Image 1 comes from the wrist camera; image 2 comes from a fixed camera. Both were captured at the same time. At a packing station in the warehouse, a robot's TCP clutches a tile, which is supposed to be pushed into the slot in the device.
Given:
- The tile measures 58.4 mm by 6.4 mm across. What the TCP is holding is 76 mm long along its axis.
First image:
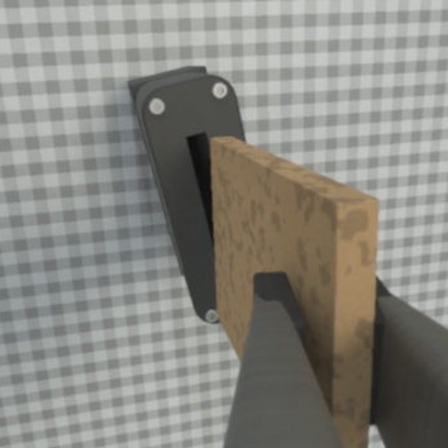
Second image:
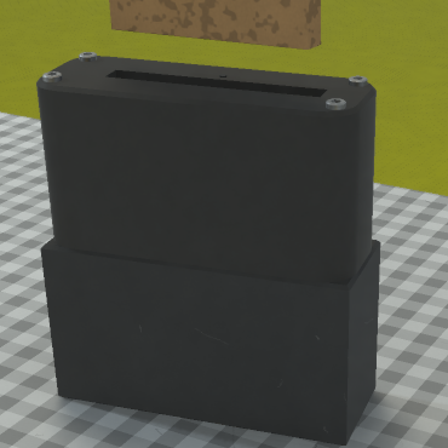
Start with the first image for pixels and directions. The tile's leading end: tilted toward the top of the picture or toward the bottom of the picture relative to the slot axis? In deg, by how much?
down, 2°
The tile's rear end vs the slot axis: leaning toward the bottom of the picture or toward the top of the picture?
up
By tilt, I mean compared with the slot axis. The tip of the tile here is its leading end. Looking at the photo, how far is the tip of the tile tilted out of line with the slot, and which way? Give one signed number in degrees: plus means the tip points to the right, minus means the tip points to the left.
-2°
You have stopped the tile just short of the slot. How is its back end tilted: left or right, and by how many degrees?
Right, 2°
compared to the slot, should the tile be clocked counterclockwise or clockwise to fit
counterclockwise
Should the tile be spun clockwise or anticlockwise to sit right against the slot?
anticlockwise
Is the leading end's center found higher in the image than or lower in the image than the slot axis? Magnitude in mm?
0 mm
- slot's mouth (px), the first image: [215, 217]
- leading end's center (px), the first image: [223, 229]
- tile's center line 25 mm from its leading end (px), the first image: [248, 259]
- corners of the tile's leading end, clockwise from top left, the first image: [210, 137], [230, 136], [236, 312], [217, 315]
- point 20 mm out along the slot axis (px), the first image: [229, 239]
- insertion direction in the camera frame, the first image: [-0.19, -0.24, 0.95]
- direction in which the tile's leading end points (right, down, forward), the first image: [-0.22, -0.20, 0.95]
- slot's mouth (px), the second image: [214, 83]
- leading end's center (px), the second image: [212, 37]
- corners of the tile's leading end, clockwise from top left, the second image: [111, 29], [126, 25], [321, 44], [308, 50]
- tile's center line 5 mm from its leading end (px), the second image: [211, 16]
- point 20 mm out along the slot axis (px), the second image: [211, 3]
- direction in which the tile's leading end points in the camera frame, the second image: [0.01, 0.89, 0.45]
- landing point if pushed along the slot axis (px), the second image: [214, 83]
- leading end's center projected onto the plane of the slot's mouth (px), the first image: [215, 217]
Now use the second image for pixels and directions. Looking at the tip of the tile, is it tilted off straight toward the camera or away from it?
Toward
